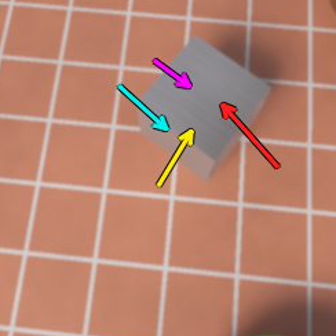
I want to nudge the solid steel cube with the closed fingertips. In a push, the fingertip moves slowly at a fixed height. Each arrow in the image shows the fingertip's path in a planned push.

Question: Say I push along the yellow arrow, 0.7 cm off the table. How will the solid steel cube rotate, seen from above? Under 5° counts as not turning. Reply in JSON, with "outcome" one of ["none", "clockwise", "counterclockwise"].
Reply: {"outcome": "none"}
